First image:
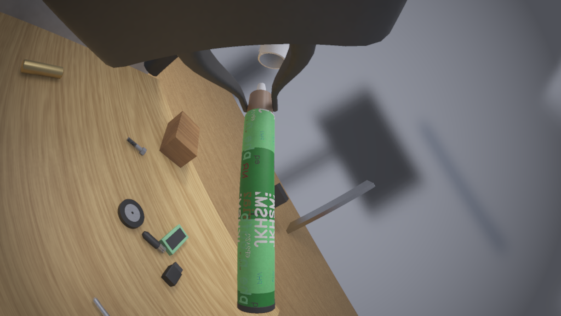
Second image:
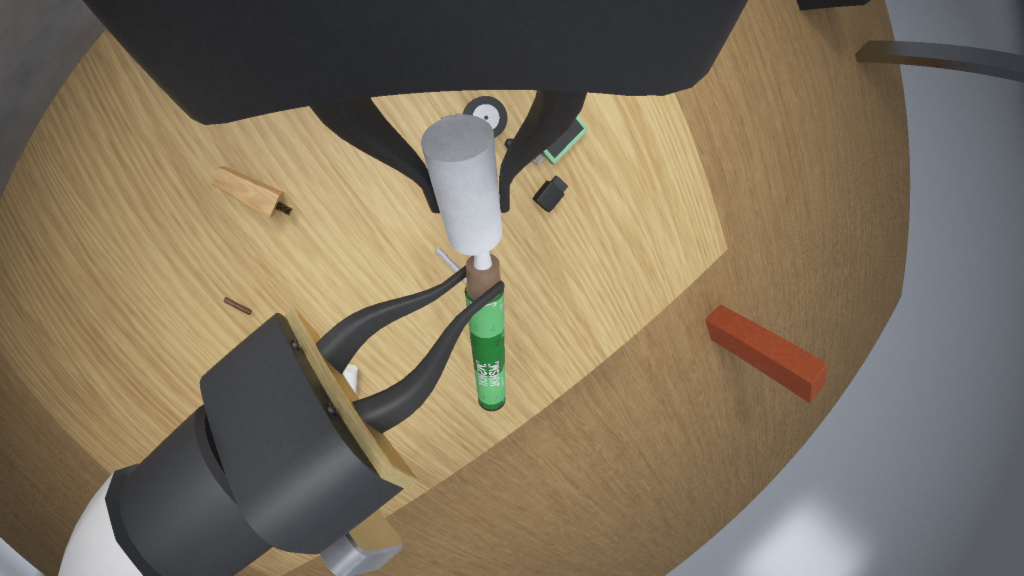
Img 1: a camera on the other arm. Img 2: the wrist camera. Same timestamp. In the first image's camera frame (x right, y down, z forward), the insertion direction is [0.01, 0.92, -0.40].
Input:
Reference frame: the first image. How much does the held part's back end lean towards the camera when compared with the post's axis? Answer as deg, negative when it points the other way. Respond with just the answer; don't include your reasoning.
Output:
15
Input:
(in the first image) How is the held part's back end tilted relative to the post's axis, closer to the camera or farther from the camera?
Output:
Closer
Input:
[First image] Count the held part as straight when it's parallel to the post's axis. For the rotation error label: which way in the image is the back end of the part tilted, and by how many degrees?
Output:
Right, 10°
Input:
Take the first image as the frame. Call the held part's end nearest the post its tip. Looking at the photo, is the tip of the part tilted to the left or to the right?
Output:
To the left.
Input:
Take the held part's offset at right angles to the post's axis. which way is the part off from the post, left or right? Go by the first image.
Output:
right
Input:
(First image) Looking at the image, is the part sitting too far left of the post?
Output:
No
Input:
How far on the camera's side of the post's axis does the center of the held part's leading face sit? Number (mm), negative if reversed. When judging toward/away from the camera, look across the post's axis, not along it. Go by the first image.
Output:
9
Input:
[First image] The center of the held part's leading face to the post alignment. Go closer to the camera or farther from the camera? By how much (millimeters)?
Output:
Farther, 9 mm
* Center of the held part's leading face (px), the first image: [272, 61]
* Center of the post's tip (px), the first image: [261, 85]
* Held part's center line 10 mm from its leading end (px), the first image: [275, 49]
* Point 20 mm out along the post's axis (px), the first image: [262, 64]
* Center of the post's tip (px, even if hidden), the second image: [481, 245]
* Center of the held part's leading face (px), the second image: [474, 232]
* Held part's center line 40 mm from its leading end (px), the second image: [458, 147]
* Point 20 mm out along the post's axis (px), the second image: [479, 202]
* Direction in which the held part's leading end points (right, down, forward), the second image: [0.03, 0.46, 0.89]
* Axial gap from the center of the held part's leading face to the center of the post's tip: 14 mm
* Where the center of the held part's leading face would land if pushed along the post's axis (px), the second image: [476, 262]
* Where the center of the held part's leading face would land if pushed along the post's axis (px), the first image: [271, 76]
